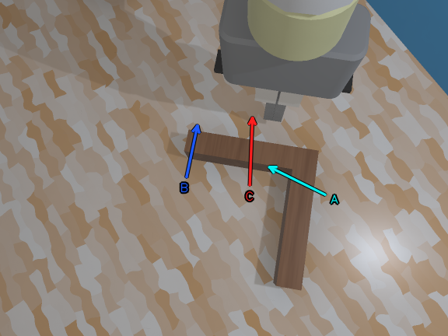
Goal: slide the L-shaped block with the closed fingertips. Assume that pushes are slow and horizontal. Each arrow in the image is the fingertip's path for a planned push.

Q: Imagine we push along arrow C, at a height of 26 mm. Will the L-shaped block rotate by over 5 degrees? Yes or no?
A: Yes
